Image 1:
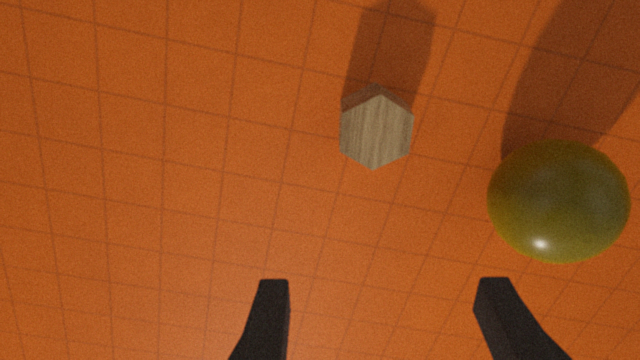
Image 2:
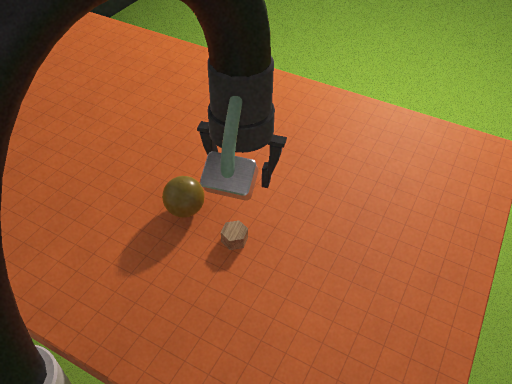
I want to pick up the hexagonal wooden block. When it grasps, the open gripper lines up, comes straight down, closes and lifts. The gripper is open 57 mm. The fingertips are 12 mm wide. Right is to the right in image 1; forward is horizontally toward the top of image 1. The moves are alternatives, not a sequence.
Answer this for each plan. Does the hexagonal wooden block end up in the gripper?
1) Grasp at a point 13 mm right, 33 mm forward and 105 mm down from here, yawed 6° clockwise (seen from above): No
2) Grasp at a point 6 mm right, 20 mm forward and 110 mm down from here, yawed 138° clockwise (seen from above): Yes
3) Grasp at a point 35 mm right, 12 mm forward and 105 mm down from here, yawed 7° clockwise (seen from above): No
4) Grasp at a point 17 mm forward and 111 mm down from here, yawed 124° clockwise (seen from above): Yes
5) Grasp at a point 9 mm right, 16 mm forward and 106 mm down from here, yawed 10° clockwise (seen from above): Yes
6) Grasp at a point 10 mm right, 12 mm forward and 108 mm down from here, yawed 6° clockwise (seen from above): Yes
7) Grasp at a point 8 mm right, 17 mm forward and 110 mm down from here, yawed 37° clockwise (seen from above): Yes
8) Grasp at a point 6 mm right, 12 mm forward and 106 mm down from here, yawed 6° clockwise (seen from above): Yes
